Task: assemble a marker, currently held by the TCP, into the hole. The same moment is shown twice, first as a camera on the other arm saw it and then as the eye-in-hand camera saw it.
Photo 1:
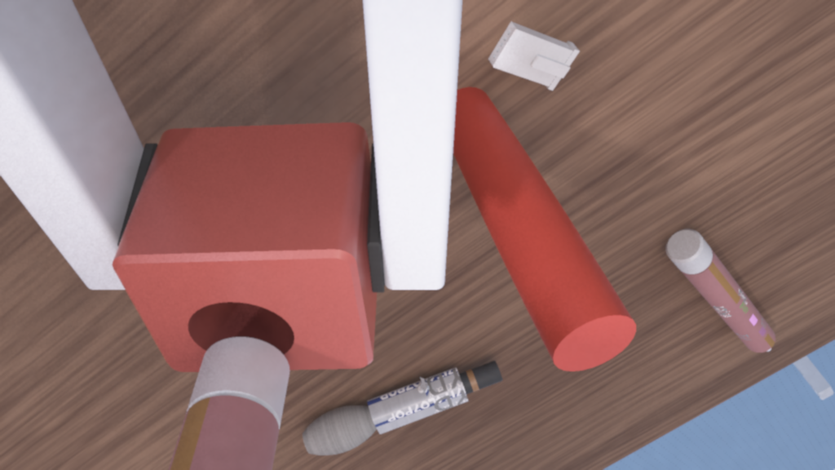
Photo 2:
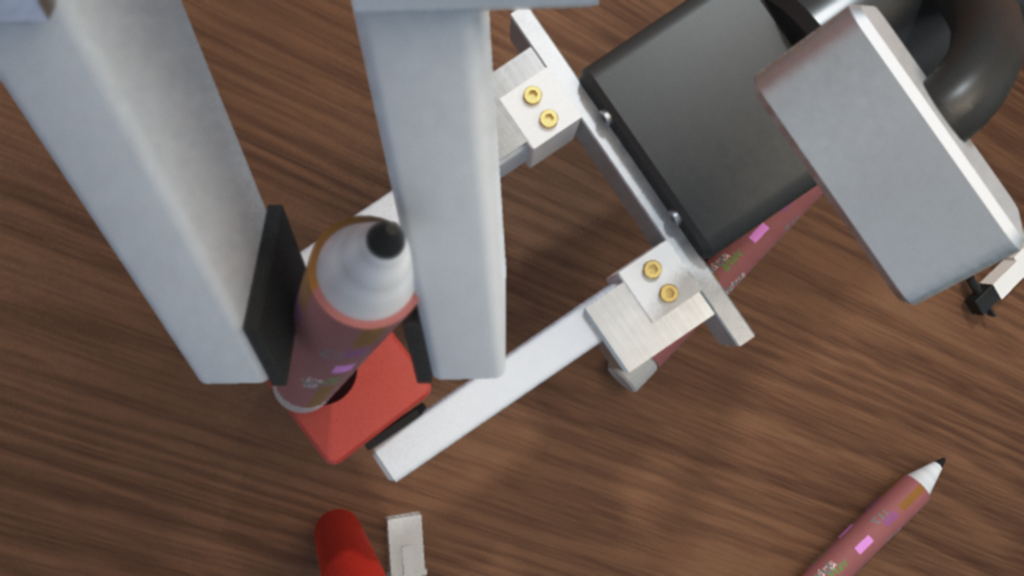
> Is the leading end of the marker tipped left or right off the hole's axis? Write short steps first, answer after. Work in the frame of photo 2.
Leading end at x=303, y=383
50 mm back along its center line: x=320, y=353
If it were straight, that would be at x=278, y=375
The difference has a component of 39.9 px right
At about 4.92 px/mm, that's 39.9 / 4.92 = 8.1 mm
Its back end leans asin(8.1 / 50) = 9° that way, so its leading end points left
=> Left

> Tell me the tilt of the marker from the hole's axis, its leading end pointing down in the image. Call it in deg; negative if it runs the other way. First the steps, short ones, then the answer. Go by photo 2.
Leading end at x=303, y=383
50 mm back along its center line: x=320, y=353
If it were straight, that would be at x=278, y=375
The difference has a component of 22.4 px up in the image
At about 4.82 px/mm, that's 22.4 / 4.82 = 4.6 mm
Its back end leans asin(4.6 / 50) = 5° that way, so its leading end points down in the image
=> 5

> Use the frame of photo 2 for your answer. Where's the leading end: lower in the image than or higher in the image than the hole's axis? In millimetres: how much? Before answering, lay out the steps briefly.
Leading end at x=303, y=383, hole at x=321, y=369
Gap along the axis ≈ 2.6 mm
Pushed straight in, it lands at x=304, y=383
Its miss has a component of 13.8 px down in the image
Scale that way ≈ 3.78 px/mm
Offset = 13.8 / 3.78 = 3.7 mm
=> 3.7 mm lower

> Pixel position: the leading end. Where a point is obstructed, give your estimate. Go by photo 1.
x=247, y=363

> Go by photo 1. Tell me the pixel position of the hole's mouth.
x=241, y=333

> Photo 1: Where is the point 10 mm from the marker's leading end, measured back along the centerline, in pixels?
x=236, y=406

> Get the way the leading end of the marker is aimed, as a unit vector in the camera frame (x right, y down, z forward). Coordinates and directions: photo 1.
[-0.01, -0.60, 0.80]

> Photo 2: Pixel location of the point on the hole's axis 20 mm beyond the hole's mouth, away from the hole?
x=314, y=366

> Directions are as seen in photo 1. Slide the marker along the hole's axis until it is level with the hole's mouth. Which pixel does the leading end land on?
x=249, y=351

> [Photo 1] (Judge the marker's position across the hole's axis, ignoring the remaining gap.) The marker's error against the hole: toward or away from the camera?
Away

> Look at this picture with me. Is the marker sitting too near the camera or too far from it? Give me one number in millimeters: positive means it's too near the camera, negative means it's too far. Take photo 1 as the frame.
-5.3 mm
